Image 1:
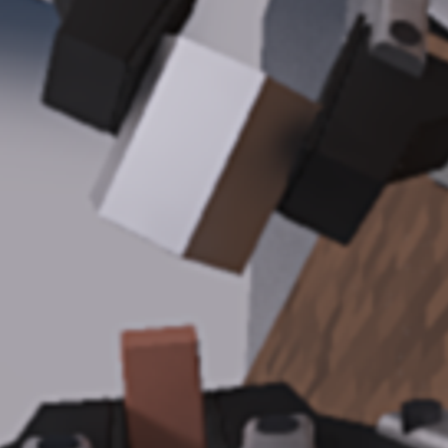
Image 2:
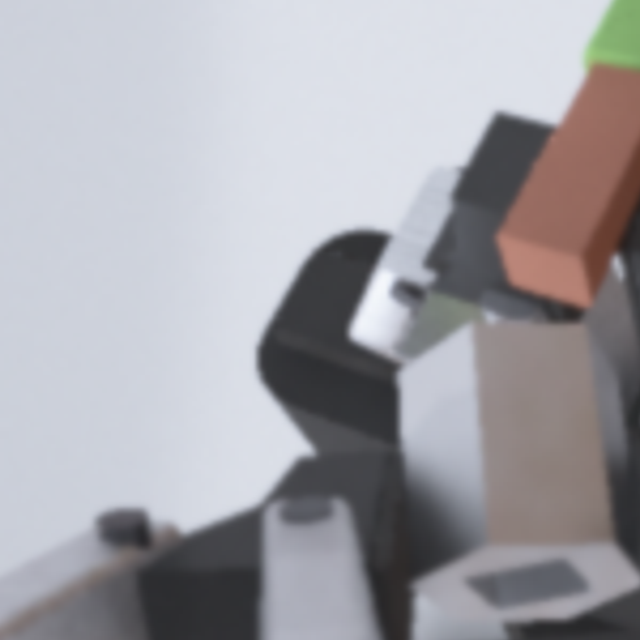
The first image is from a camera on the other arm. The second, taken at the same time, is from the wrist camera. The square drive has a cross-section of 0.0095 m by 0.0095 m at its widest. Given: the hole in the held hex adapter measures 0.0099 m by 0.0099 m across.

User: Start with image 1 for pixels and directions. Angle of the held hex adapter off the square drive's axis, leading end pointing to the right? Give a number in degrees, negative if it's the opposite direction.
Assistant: -30
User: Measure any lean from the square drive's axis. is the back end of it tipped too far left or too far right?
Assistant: right
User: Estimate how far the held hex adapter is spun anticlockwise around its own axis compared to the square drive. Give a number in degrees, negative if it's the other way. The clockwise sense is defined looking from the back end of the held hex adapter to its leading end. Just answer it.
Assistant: 9
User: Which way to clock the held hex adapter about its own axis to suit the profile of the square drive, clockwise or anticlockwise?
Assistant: clockwise
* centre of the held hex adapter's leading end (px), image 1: x=162, y=237
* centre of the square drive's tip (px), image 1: x=158, y=335
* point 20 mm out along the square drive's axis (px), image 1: x=144, y=174
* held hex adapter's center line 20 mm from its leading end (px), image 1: x=232, y=88
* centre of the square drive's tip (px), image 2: x=545, y=272
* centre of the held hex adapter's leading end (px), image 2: x=509, y=372
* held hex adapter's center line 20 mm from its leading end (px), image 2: x=527, y=559
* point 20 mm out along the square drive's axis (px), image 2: x=460, y=434
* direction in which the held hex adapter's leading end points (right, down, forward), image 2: [-0.08, -0.76, 0.64]
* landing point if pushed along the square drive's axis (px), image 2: x=559, y=275
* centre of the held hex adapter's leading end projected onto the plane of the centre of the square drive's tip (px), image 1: x=171, y=334
